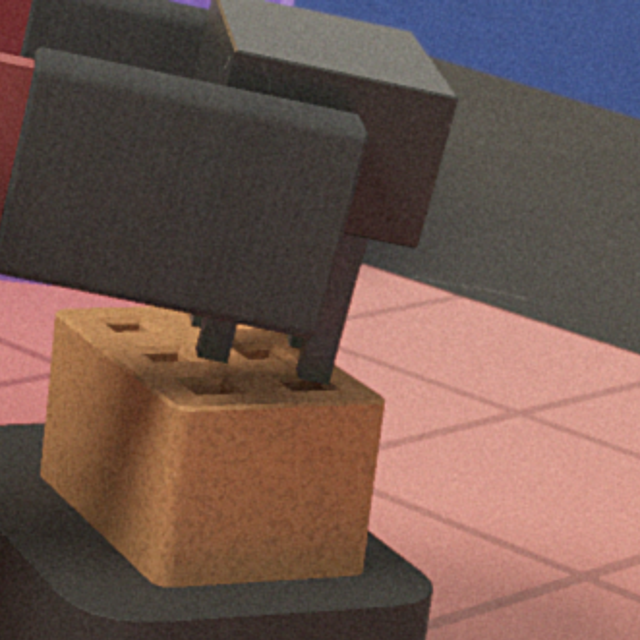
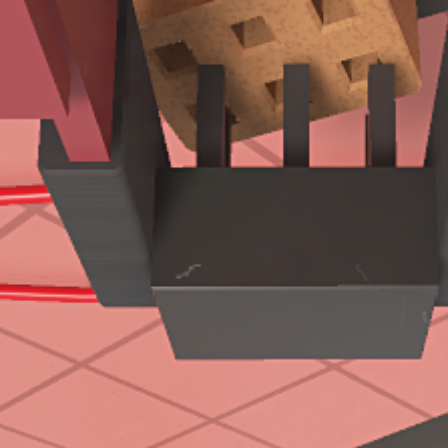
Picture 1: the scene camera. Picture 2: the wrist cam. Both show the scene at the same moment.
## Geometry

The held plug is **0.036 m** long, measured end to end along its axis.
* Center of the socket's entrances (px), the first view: (214, 352)
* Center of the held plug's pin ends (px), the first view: (253, 335)
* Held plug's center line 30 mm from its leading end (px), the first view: (315, 93)
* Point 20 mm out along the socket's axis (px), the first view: (233, 187)
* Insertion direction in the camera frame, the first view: [-0.08, 0.94, 0.33]
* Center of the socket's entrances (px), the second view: (269, 66)
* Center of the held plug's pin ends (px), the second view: (297, 97)
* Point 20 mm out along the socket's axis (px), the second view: (269, 180)
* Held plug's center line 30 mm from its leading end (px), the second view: (297, 284)
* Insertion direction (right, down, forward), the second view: [-0.02, -0.92, 0.38]
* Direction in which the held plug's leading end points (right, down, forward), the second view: [0.00, -0.97, 0.26]
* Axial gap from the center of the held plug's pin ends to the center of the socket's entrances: 1.4 mm
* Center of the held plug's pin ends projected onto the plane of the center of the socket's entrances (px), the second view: (297, 89)
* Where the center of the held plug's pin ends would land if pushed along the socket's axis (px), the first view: (252, 346)
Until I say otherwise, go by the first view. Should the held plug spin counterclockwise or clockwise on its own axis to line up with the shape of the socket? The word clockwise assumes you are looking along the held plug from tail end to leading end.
Counterclockwise
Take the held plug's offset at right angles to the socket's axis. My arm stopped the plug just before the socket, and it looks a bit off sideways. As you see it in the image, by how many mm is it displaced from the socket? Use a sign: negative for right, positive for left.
-4.4 mm
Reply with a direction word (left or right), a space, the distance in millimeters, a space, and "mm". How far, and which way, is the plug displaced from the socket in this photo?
right 4.4 mm
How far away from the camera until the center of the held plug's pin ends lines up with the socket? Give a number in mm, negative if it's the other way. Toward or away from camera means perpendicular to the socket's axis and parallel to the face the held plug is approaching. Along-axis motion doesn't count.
-4.4
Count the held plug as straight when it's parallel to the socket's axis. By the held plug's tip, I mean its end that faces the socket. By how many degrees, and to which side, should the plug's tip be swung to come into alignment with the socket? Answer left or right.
7.4 degrees, right
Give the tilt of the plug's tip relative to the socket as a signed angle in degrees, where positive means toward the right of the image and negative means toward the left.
-7.4°
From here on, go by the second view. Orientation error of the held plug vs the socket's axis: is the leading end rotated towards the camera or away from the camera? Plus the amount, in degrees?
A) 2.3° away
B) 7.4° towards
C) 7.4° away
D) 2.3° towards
B
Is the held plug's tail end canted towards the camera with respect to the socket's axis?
No
